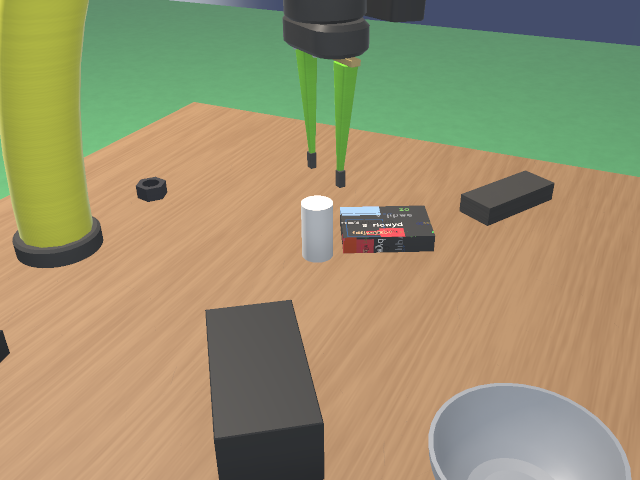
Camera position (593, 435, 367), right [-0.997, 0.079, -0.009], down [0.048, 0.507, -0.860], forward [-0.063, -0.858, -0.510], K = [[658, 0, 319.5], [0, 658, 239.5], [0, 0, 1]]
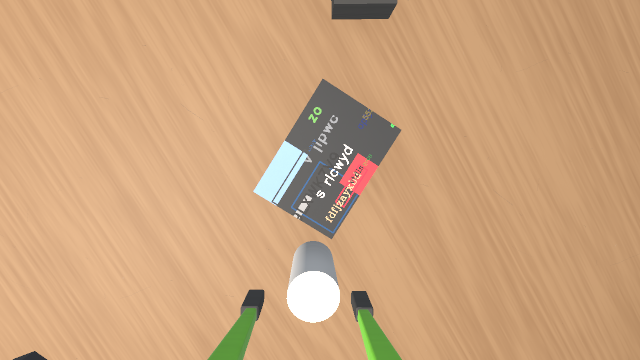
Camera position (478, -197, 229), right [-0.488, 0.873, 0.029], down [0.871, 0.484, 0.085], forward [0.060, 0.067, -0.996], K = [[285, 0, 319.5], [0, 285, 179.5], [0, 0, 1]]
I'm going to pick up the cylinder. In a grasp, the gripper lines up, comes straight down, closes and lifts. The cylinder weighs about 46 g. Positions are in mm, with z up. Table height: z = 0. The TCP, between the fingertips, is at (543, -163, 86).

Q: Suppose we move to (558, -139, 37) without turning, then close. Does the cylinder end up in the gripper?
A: No.
